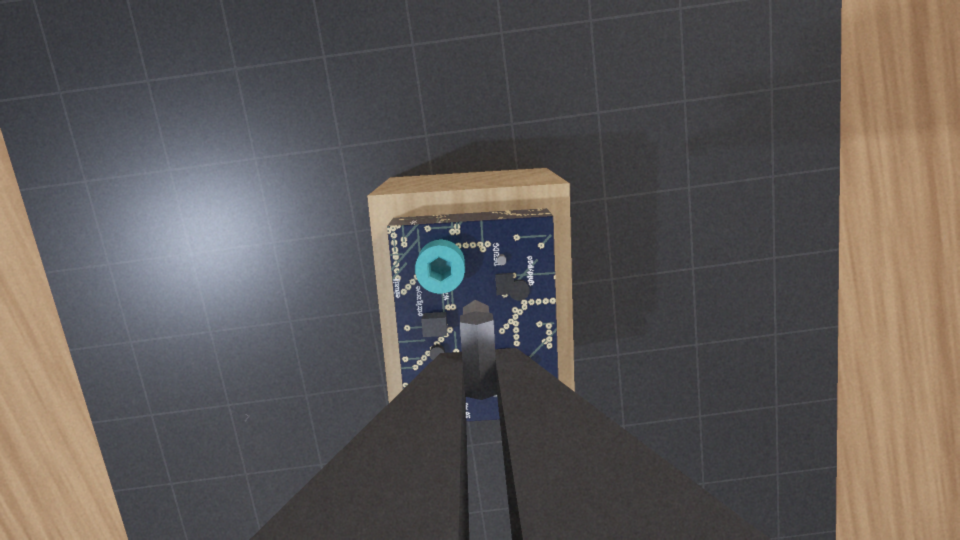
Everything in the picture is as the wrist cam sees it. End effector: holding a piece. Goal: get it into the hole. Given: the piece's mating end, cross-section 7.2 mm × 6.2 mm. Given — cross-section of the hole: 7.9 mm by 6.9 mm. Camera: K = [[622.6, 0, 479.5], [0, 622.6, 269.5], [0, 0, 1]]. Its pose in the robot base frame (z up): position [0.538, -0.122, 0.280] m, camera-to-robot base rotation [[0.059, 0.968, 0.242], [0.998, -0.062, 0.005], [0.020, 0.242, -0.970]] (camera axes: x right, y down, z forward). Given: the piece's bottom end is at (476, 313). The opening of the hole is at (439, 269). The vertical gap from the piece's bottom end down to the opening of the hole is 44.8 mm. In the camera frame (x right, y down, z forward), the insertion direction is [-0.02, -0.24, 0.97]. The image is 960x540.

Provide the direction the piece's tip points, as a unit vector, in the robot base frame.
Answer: [-0.05, -0.01, -1.00]

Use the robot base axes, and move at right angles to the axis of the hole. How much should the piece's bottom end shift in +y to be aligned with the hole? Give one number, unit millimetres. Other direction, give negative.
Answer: -10.7

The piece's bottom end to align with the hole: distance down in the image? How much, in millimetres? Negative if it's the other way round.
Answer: 0.3

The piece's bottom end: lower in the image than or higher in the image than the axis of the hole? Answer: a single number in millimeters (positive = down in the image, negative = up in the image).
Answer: -0.3

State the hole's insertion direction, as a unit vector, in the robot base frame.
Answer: [0.00, 0.00, -1.00]

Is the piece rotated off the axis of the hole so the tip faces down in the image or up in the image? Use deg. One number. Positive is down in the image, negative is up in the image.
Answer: -2.8

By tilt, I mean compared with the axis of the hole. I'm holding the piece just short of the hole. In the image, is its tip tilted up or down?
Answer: Up

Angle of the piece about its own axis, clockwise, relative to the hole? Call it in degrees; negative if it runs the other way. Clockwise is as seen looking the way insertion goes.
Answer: 0.0

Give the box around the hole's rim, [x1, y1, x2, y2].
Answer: [428, 258, 451, 281]

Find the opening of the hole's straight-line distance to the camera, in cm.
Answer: 19.5 cm

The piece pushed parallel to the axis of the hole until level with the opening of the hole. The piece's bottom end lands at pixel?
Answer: (474, 268)

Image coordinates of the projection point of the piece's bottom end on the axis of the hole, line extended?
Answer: (431, 314)

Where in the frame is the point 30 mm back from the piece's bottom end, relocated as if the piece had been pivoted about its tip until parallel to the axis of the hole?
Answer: (478, 360)
